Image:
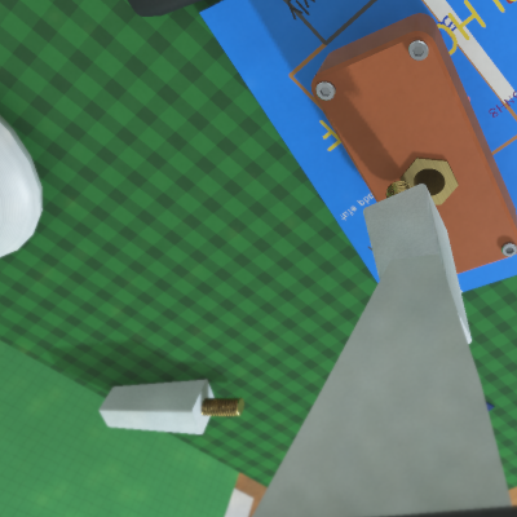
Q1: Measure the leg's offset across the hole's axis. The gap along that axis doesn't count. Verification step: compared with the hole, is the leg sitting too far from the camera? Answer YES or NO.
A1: YES

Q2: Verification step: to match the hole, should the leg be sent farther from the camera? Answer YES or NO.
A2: NO

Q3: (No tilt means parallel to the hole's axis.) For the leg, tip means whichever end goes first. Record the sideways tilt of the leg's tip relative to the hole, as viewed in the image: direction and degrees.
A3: Left, 10.2°

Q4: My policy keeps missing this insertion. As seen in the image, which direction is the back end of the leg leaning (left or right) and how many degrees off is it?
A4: Right, 10.2 degrees

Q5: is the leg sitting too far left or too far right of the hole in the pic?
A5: too far left

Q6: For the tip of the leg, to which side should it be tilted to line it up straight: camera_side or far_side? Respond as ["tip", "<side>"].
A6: ["tip", "camera_side"]

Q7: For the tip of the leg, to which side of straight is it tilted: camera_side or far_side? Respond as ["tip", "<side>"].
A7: ["tip", "far_side"]
